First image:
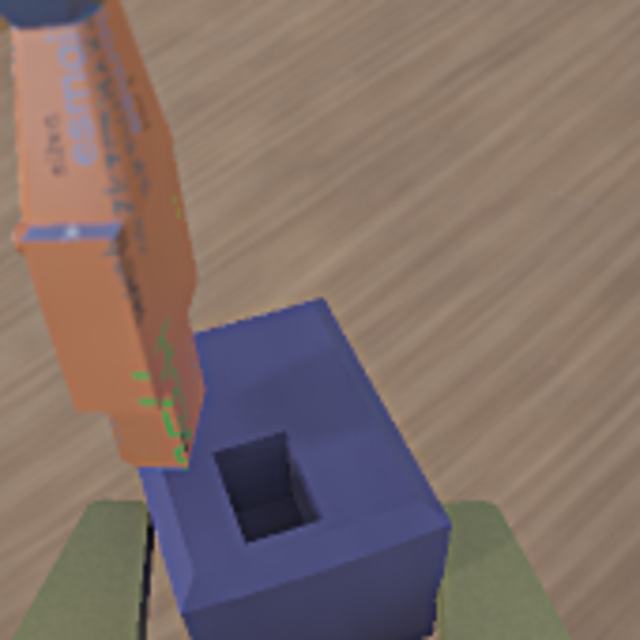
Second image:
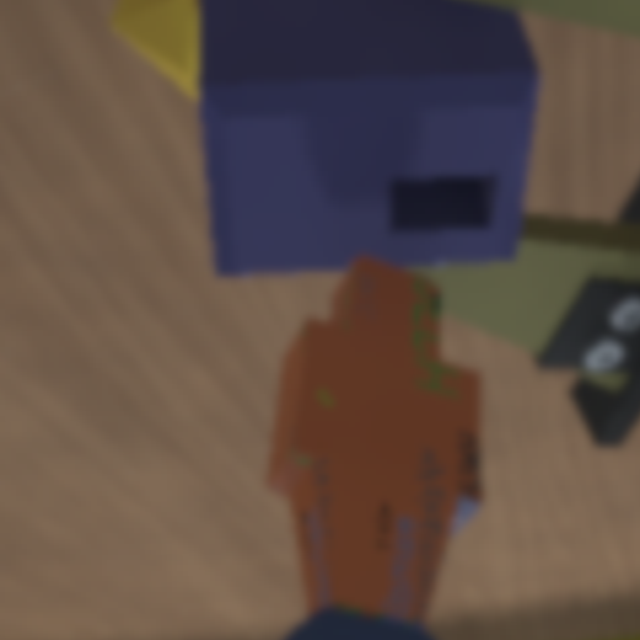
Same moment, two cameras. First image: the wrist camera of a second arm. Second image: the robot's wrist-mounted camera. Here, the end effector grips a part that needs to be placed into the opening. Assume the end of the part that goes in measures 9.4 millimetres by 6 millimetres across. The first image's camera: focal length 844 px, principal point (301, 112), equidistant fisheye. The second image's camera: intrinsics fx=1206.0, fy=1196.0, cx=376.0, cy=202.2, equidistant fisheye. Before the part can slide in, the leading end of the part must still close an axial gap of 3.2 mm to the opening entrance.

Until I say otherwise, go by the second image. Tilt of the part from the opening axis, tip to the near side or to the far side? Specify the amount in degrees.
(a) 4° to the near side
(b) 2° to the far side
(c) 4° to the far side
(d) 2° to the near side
b
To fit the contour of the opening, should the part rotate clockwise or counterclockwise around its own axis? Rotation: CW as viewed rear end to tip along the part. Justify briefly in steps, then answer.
Across its tip, its midline runs from (352, 268) to (419, 291)
Matched to the opening, that would run from (349, 278) to (422, 281)
So it's rolled about 23° clockwise
=> Counterclockwise
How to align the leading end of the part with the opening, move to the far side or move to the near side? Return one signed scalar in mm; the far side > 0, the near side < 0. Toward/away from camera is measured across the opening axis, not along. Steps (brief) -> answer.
The second image: tip at (386, 280), opening at (443, 204)
The first image: tip at (168, 438), opening at (266, 485)
Let g be the gap along the axis, d the offset away from the second image's camera, and s the offset to the right in the second image
s ≈ -7.1 mm
In the second image it looks 6.4 mm out along the axis: 0.67 g + 0.74 d + 0.03 s = 6.4
In the first image it looks -8.1 mm across the axis (right is positive): -0.94 d + 0.35 s = -8.1
Solving: g = 3.3 mm, d = 6.0 mm
=> -6.0
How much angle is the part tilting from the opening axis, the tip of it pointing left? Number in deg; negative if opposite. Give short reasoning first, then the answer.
Tip at (386, 280)
30 mm back along its center line: (373, 521)
If it were straight, that would be at (423, 521)
The difference has a component of 49.6 px left
At about 11.62 px/mm, that's 49.6 / 11.62 = 4.3 mm
Its rear end leans asin(4.3 / 30) = 8° that way, so its tip points right
=> -8
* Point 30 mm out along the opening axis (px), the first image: (227, 237)
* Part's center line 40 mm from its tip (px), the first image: (68, 17)
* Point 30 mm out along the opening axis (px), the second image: (493, 436)
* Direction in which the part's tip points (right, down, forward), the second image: [0.04, -0.65, 0.76]
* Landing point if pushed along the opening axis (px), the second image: (382, 258)
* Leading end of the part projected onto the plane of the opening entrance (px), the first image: (174, 458)
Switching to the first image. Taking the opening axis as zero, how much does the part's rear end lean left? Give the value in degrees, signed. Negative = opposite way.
0
